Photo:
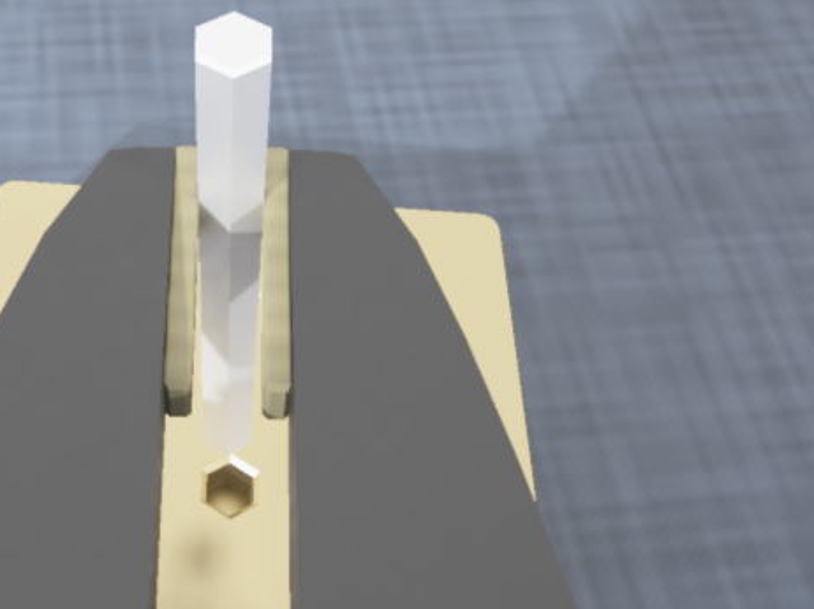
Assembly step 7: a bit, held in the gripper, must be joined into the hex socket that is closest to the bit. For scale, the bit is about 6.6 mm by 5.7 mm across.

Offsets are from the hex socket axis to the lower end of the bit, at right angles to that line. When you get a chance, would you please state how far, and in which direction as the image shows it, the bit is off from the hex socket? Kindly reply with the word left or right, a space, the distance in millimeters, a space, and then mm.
left 1.8 mm

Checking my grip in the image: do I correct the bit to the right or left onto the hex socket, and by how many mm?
Right, 1.8 mm

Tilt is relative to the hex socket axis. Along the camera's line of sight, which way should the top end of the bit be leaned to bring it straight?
Away from the camera

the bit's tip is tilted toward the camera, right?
no

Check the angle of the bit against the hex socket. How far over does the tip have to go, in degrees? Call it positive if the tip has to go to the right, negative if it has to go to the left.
-4°

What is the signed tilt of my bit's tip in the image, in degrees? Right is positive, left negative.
4°

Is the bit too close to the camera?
Yes.

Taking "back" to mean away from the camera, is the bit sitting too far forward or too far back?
too far forward

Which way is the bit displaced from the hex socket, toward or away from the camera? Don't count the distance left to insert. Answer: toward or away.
toward
